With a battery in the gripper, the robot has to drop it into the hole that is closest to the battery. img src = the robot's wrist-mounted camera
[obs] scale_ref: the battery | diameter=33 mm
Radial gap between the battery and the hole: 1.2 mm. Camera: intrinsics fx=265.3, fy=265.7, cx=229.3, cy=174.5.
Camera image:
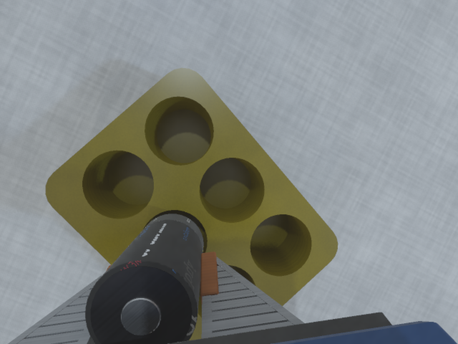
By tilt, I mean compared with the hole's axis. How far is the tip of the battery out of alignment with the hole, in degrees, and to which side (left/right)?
2.1 degrees, right

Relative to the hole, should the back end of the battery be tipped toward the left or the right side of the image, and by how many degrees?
Toward the right side, 2.1 degrees

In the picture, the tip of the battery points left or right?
right
